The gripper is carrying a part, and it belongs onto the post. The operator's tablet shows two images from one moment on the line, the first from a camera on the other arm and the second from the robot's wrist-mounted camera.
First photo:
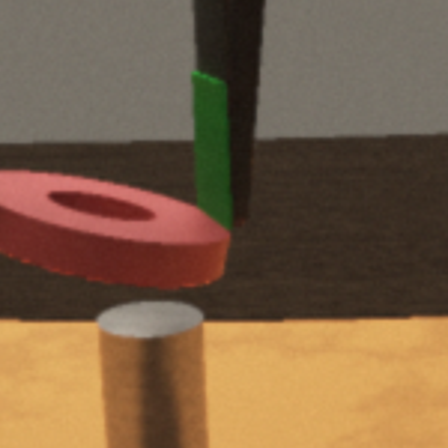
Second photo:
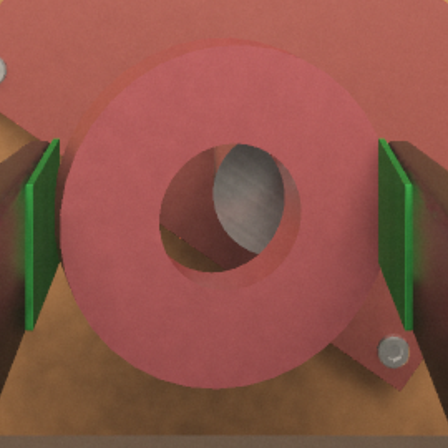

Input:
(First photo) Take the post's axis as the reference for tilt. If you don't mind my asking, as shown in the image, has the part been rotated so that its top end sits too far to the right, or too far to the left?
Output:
Its top end sits 14° too far to the right.

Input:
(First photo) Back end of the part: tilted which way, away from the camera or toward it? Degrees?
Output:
Away from the camera, 3°

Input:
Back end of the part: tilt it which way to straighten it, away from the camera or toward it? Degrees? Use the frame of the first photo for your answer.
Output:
Toward the camera, 3°

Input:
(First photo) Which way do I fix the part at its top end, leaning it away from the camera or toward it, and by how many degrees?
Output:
Toward the camera, 3°

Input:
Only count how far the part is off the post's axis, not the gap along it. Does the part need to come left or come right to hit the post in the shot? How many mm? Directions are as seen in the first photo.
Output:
Right, 8.3 mm
